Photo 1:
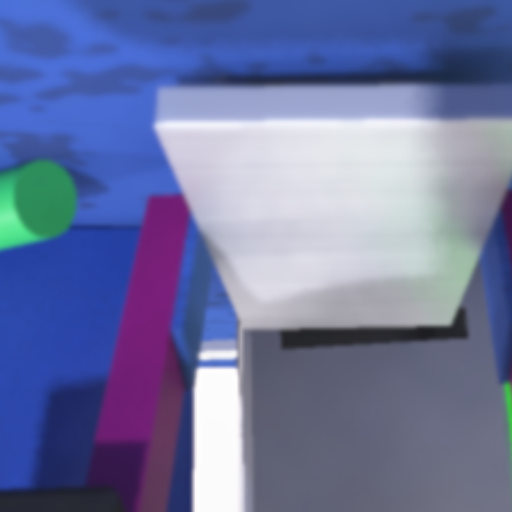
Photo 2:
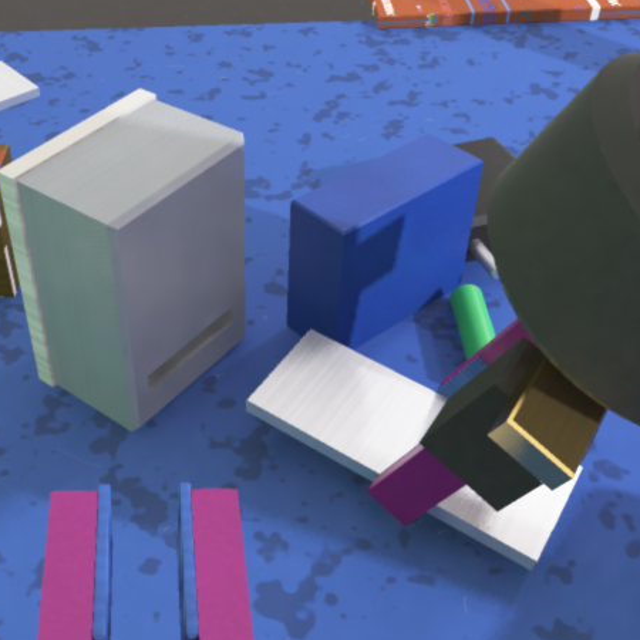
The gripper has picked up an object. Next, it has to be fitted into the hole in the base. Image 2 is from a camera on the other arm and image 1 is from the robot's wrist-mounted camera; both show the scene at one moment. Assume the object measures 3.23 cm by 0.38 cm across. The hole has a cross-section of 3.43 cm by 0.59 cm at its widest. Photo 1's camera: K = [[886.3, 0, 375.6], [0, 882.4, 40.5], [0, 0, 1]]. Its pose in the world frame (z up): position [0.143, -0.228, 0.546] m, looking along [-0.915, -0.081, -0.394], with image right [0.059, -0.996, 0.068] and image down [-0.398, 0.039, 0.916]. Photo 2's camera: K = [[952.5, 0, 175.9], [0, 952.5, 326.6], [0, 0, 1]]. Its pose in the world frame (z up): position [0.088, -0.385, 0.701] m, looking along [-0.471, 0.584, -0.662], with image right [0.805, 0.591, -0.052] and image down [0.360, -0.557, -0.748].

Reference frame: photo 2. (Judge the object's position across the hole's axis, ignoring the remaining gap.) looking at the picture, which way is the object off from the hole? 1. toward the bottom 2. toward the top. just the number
2
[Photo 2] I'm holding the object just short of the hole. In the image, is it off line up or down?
up
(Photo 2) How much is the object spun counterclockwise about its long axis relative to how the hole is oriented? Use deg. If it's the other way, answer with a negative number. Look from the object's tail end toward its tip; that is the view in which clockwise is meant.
-3.1
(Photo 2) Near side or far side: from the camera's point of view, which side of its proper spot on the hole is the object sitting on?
Far side
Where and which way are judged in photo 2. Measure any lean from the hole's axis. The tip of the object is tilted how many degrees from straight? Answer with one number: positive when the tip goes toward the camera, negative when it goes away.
+9.7°
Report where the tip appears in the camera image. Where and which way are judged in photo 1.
[347, 315]
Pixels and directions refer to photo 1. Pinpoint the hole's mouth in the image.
[375, 326]
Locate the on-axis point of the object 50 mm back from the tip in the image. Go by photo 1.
[346, 202]
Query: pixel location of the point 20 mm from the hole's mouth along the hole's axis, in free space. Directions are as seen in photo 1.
[392, 313]
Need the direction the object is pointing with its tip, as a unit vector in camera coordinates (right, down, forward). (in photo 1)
[-0.03, 0.51, 0.86]
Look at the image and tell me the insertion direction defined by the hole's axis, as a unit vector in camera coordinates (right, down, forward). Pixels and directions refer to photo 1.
[-0.14, 0.40, 0.91]
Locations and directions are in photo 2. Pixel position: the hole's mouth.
[192, 347]
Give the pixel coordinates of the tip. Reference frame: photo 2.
[278, 367]
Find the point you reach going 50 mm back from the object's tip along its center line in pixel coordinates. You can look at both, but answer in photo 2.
[460, 465]
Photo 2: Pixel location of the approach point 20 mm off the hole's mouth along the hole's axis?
[253, 380]
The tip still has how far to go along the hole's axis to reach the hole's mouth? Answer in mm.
22.3 mm
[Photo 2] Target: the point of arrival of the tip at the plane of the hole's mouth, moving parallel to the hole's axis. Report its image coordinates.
[211, 332]
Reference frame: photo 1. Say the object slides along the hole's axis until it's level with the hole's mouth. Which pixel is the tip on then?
[333, 329]
